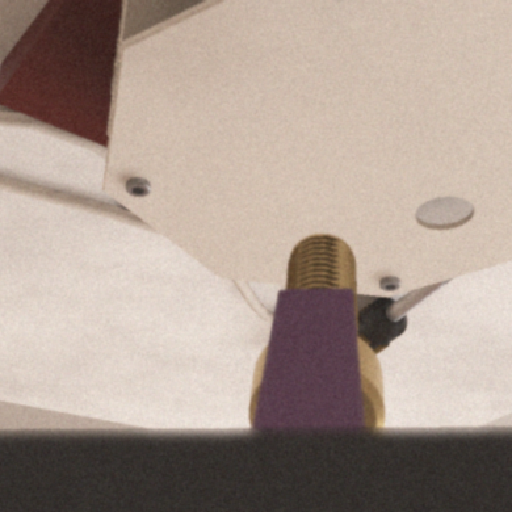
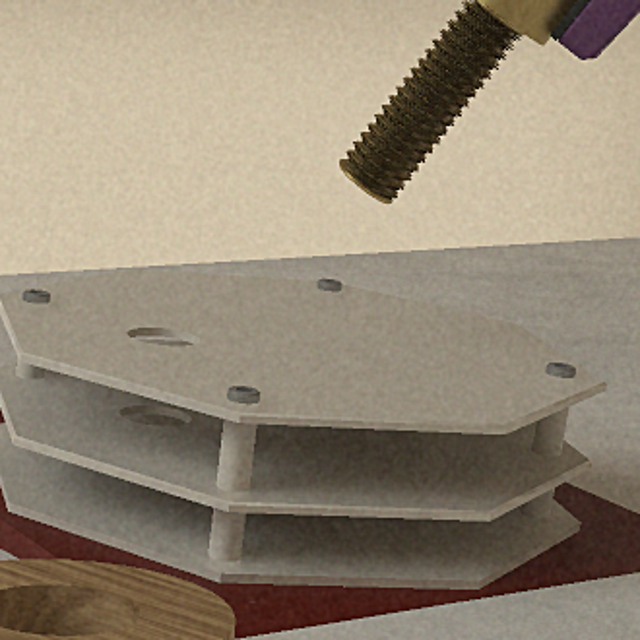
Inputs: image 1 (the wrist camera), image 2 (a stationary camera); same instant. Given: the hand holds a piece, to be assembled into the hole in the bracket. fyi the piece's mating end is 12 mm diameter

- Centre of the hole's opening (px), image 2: (163, 336)
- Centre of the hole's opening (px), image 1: (444, 213)
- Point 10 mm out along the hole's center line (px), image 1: (449, 254)
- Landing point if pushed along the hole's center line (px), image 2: (344, 332)
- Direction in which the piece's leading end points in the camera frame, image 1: [0.05, -0.52, 0.85]
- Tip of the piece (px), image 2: (364, 184)
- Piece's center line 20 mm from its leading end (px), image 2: (438, 89)

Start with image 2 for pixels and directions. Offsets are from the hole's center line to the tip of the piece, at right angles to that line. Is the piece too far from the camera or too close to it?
Too far from the camera, by 19.0 mm.

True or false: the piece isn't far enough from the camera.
False
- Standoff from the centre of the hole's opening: 26.1 mm
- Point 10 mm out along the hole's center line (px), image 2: (169, 277)
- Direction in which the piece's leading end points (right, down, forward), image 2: [-0.57, 0.72, 0.39]
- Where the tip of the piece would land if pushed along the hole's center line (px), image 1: (317, 142)

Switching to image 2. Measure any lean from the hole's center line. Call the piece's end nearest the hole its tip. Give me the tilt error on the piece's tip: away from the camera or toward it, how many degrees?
Away from the camera, 6°

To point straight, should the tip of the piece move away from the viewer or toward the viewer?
toward
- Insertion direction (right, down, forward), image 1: [-0.01, -0.88, 0.48]

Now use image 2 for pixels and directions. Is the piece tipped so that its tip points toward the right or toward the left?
Its tip points toward the left.
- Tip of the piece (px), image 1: (322, 262)

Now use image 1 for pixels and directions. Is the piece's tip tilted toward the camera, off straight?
No.

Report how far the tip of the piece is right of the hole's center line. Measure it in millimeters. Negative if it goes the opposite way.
-23.6

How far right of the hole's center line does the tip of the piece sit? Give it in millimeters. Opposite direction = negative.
-23.6
